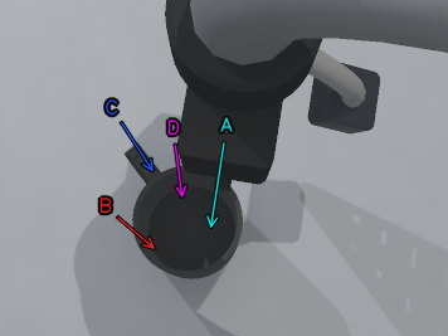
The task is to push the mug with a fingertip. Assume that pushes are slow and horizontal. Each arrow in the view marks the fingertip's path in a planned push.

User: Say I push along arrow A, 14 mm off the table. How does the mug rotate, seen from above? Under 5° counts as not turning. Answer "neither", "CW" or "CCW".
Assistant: CW
